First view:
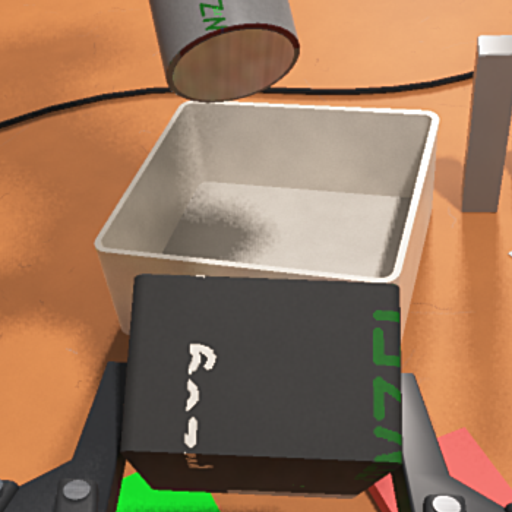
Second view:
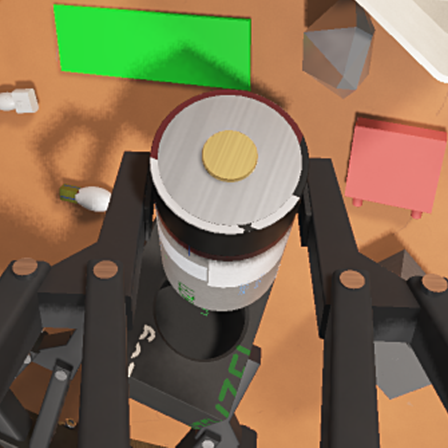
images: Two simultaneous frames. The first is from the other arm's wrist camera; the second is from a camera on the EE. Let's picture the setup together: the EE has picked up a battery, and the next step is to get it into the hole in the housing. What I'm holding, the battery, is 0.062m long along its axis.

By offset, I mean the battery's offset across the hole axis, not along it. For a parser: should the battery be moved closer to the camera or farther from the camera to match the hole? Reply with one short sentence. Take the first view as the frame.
It should be moved farther from the camera.
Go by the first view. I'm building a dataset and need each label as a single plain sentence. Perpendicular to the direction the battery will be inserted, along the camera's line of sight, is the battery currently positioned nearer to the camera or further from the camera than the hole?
It is positioned nearer to the camera.
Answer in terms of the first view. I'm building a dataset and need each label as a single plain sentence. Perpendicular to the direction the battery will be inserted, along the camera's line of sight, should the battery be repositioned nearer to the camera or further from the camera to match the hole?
It should be repositioned further from the camera.
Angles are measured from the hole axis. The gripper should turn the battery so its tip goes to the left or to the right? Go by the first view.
So the tip goes to the left.
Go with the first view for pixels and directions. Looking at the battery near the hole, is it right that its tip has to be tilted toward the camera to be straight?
Yes
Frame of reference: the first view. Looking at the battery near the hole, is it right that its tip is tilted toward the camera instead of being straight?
No
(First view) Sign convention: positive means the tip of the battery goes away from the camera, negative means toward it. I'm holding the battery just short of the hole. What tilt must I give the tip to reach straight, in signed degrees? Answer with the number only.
-5
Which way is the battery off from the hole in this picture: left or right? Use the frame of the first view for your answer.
left
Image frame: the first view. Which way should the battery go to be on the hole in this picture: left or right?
right
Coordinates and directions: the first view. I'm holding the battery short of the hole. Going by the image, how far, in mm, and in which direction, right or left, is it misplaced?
12.0 mm, left
